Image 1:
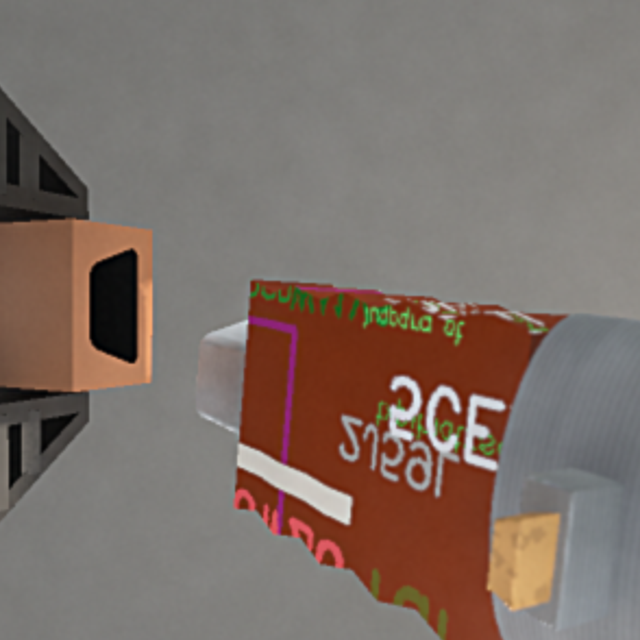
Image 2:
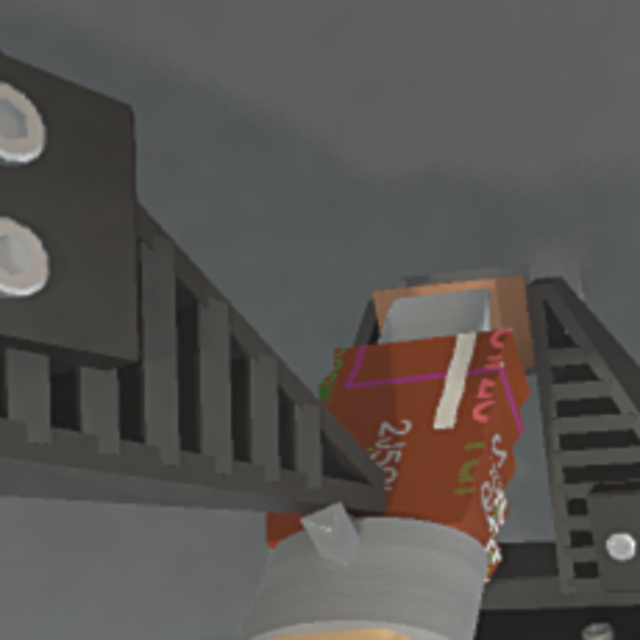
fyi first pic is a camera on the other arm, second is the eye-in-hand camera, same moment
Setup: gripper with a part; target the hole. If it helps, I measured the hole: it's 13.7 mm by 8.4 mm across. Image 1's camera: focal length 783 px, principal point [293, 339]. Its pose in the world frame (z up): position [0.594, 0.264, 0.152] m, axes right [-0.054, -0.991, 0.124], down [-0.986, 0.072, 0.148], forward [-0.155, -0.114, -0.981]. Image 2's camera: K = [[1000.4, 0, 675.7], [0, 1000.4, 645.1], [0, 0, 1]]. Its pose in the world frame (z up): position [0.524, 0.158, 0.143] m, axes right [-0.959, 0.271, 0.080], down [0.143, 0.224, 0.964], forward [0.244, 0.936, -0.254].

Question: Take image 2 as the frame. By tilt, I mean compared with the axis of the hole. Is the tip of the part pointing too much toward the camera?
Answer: No
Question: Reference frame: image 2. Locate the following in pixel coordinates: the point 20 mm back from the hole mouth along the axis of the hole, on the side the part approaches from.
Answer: [379, 348]
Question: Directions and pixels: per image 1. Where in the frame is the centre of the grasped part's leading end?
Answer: [227, 374]
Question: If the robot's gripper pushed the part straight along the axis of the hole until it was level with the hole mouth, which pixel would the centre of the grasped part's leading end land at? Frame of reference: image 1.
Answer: [129, 368]
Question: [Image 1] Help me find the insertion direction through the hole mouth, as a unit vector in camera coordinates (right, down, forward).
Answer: [-0.88, -0.03, 0.48]
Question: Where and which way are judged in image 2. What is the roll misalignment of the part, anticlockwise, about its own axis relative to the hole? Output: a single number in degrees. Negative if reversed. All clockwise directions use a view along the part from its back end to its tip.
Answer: 0
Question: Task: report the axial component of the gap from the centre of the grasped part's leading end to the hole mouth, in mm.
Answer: 14 mm
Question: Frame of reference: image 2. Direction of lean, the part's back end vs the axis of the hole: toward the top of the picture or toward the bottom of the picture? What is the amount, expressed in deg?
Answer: down, 29°
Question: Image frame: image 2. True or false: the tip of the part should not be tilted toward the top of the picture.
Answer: True
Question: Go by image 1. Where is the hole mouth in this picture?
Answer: [115, 306]
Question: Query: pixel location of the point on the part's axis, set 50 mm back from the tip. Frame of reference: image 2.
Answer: [365, 604]
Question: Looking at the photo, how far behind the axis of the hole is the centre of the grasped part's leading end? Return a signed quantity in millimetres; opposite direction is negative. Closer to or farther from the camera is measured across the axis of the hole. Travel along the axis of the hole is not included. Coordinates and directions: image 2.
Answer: -8
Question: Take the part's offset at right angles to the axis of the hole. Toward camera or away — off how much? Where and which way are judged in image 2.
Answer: 8 mm toward the camera.
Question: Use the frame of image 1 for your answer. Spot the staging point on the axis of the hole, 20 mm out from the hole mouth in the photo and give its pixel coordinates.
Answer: [264, 307]
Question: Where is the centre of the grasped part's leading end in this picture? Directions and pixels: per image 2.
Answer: [449, 318]
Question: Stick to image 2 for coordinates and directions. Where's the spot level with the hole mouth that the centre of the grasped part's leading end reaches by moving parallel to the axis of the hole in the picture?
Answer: [486, 311]
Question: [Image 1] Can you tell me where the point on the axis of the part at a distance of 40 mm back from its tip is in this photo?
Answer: [507, 474]
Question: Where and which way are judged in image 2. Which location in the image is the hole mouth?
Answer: [441, 333]
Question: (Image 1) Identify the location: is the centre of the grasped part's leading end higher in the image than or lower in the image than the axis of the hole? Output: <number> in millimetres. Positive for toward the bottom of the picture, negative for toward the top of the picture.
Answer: 7
